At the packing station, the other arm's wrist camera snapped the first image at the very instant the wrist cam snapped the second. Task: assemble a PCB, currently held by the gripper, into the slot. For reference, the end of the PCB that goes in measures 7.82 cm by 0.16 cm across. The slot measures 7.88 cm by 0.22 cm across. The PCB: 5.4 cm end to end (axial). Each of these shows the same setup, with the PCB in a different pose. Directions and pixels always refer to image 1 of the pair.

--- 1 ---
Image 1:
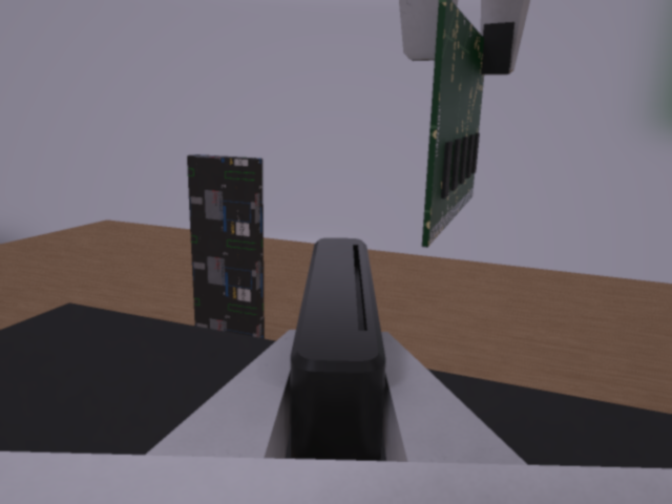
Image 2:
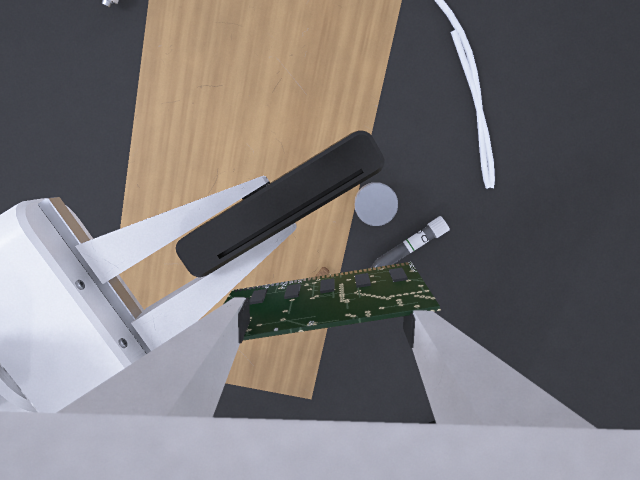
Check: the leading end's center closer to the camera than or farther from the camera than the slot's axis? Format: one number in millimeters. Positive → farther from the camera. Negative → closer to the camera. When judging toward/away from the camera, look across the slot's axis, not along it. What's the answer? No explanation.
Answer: 4.5
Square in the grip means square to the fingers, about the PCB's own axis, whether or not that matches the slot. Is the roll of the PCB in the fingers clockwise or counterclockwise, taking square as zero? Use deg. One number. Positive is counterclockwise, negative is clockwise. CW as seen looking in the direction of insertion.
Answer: 11
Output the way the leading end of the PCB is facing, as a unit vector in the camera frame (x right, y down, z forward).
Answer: [-0.02, 0.96, 0.28]
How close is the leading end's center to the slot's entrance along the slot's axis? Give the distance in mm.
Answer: 20.1 mm

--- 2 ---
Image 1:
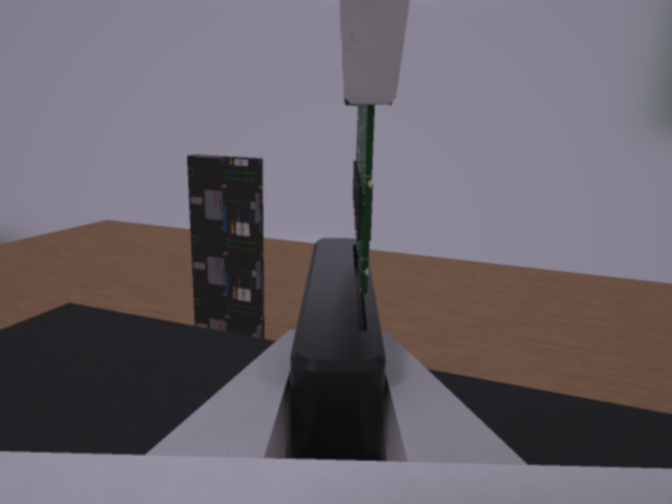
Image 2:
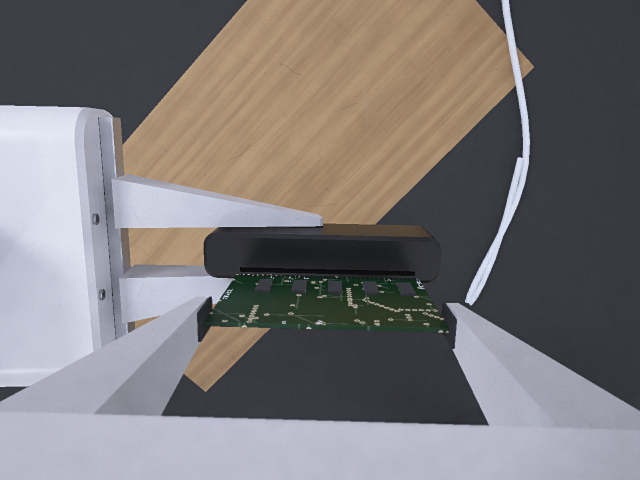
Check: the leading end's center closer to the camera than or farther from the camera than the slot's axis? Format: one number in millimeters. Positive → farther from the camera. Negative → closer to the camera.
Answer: 0.0
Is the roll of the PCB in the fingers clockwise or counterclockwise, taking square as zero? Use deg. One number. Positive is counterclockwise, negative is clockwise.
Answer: 0
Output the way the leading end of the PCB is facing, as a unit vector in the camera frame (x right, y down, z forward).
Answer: [-0.02, 0.96, 0.28]
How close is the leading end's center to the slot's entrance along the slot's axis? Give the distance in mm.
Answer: 9.4 mm

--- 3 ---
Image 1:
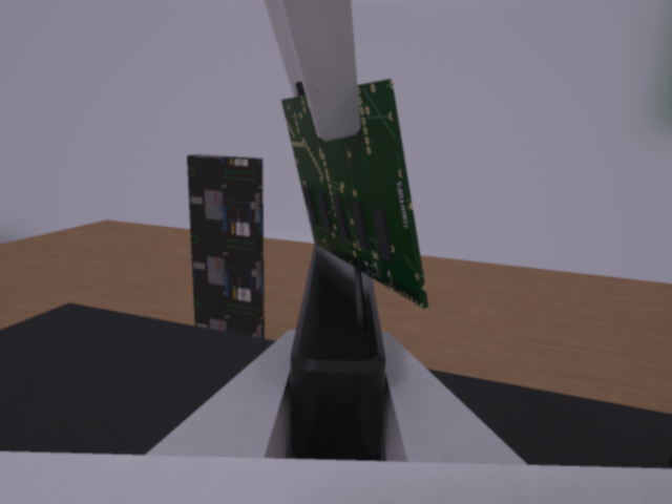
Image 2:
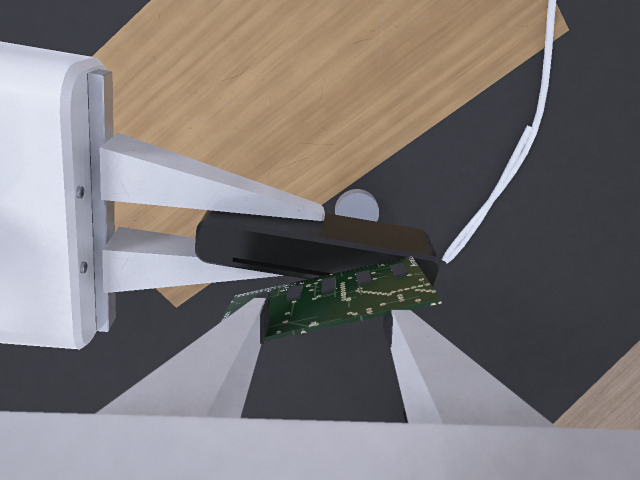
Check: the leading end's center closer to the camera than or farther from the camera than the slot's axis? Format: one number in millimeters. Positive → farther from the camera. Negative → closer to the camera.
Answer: 0.1
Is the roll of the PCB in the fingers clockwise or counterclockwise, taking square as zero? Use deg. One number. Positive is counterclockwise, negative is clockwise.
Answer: 14
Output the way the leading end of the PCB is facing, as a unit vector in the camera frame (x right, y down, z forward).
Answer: [0.20, 0.93, 0.31]
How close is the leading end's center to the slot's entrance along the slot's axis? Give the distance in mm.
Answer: 2.8 mm

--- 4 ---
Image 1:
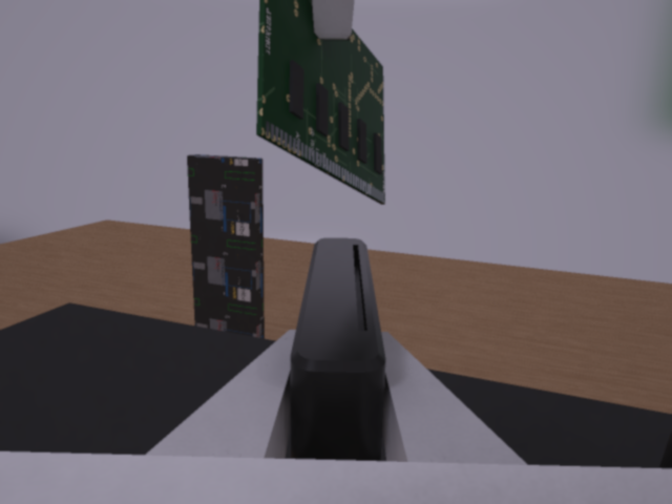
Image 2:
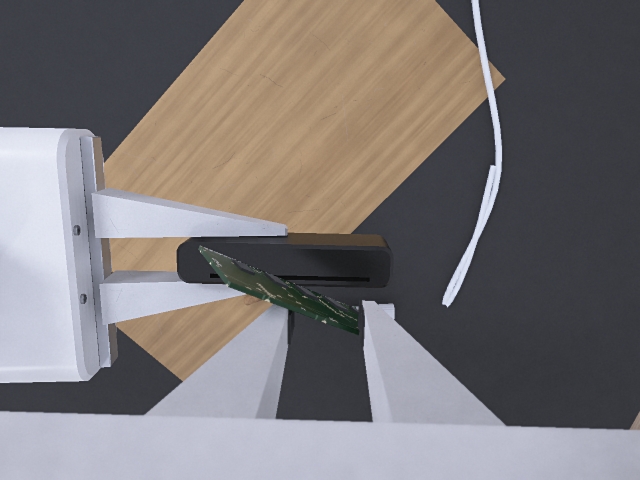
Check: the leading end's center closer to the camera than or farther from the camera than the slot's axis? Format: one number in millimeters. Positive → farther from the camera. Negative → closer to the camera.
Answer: 0.3
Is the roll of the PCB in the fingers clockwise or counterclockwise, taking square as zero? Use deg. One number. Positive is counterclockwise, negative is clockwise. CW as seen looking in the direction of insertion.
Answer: -26
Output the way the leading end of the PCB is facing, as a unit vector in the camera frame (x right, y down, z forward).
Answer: [0.00, 0.99, -0.14]
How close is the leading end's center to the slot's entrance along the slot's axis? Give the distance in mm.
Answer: 31.3 mm

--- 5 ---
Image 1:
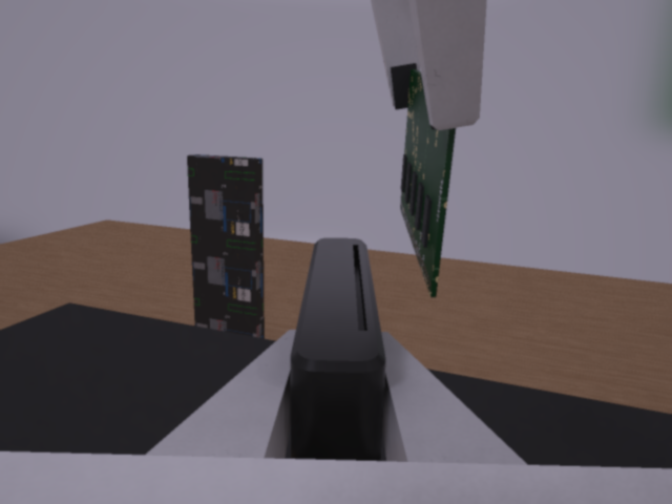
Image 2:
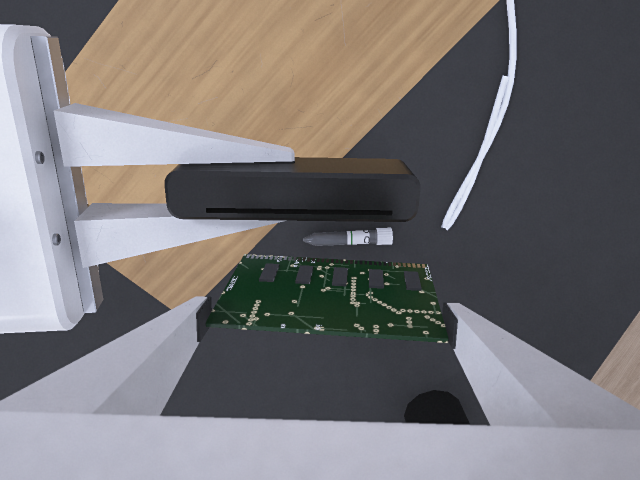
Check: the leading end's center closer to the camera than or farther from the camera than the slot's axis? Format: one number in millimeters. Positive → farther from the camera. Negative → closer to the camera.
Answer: 16.9
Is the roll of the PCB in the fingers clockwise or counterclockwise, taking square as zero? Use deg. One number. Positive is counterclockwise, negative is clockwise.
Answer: 0
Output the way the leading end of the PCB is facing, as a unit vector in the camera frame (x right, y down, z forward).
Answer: [-0.03, 0.92, 0.39]
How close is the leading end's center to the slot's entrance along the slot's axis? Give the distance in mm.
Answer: 7.2 mm

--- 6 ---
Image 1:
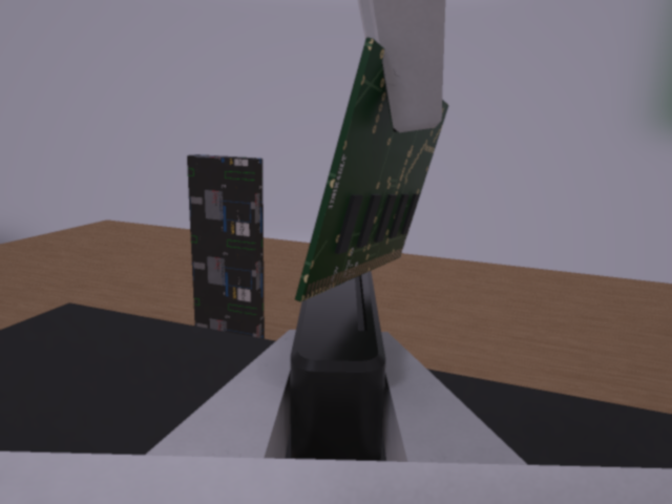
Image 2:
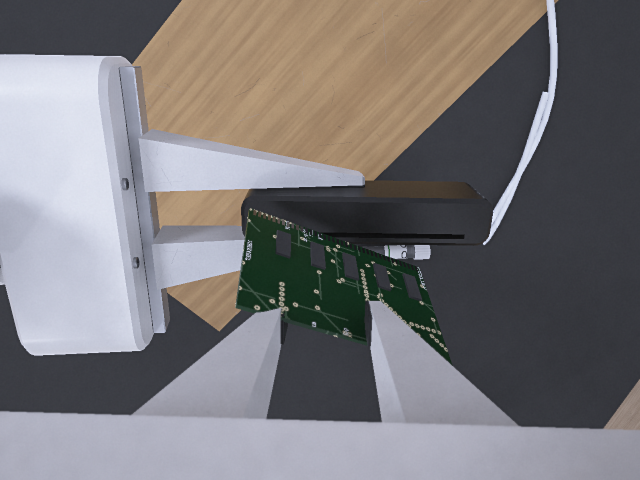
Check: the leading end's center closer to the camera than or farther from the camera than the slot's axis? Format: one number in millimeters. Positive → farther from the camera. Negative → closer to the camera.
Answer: -15.0
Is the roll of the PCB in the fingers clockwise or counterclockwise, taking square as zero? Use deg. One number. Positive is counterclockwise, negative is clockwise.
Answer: -24
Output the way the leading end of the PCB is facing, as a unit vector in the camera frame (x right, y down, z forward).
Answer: [-0.27, 0.94, 0.23]
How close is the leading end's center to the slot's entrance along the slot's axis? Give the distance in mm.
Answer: 6.3 mm
